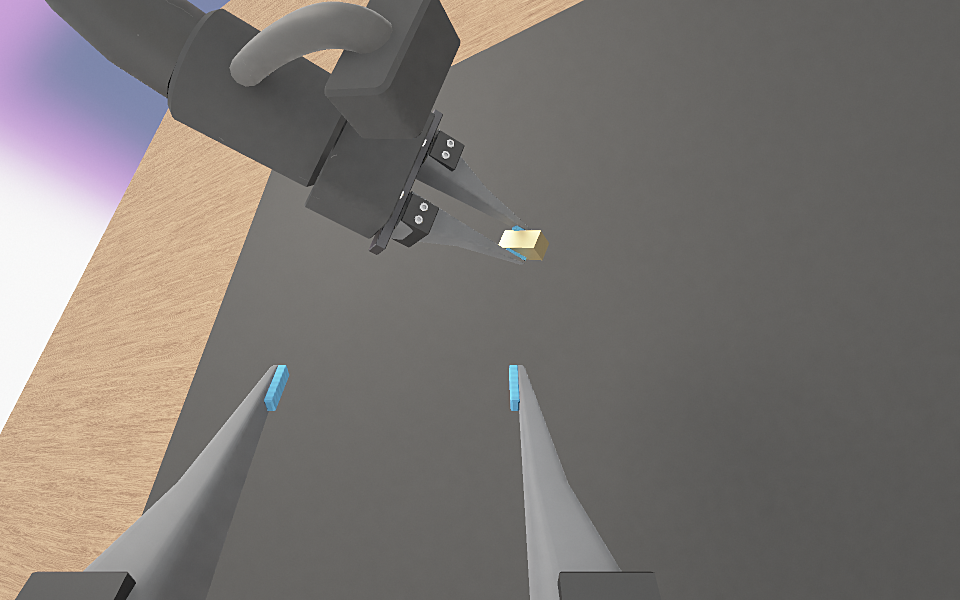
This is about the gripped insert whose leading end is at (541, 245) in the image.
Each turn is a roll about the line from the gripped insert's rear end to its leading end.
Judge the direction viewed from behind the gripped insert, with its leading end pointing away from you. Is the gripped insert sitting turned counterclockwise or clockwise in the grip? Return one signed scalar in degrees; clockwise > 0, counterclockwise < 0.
-5.6
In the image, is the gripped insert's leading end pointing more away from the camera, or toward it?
Toward
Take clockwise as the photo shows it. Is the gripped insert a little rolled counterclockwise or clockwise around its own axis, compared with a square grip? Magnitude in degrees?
Clockwise, 5.6°
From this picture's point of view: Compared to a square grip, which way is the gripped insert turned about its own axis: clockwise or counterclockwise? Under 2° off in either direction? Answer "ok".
Clockwise
